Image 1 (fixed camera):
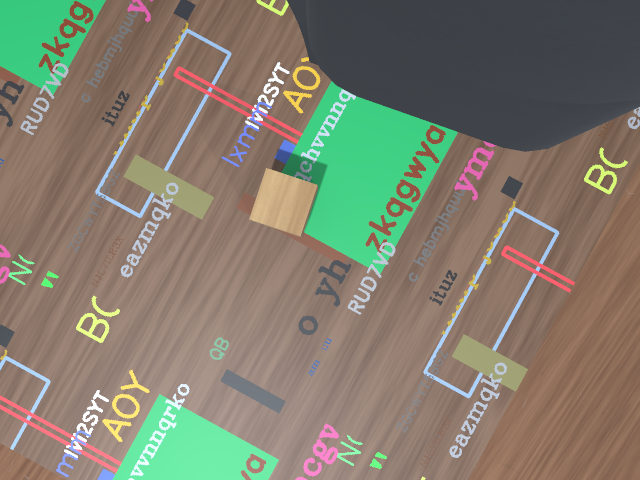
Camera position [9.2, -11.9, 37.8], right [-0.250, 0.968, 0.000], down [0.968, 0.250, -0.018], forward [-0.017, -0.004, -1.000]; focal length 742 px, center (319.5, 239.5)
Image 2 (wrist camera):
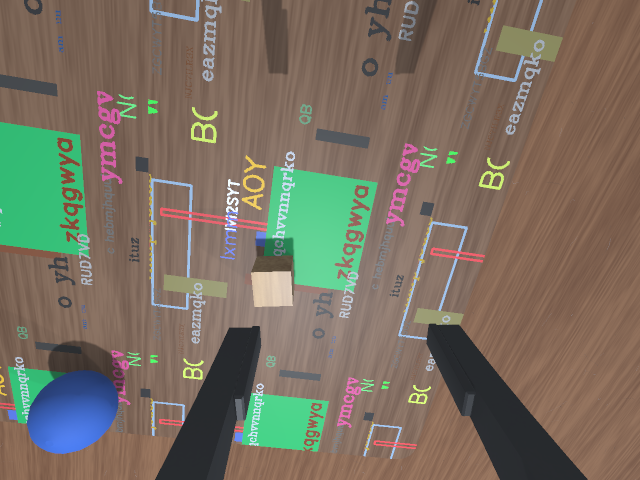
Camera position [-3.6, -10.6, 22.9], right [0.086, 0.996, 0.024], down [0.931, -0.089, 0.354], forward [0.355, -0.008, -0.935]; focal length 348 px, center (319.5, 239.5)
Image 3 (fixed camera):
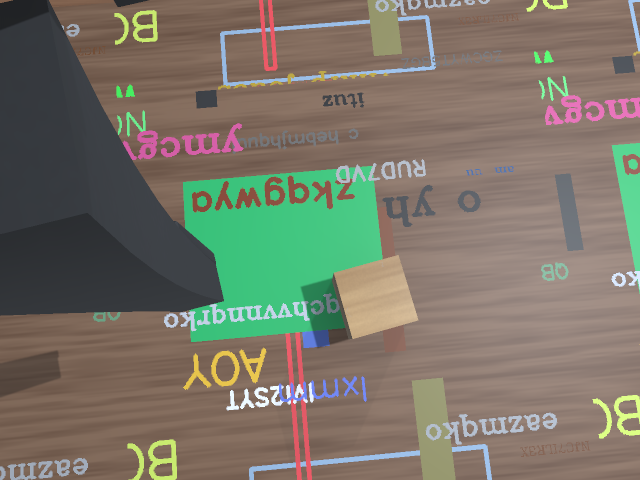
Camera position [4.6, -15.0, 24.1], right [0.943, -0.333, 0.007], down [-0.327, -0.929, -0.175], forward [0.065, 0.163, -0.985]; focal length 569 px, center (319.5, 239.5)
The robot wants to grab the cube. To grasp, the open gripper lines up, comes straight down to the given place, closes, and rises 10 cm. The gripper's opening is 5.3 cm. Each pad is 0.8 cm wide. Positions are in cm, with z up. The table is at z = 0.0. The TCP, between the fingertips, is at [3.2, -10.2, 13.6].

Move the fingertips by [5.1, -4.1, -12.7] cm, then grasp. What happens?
It's held firmly, and lifts cleanly.

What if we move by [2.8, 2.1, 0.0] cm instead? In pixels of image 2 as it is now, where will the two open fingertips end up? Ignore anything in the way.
[332, 397] and [484, 394]

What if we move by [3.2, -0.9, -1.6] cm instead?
[256, 380] and [390, 378]

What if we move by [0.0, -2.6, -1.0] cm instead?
[189, 324] and [343, 322]
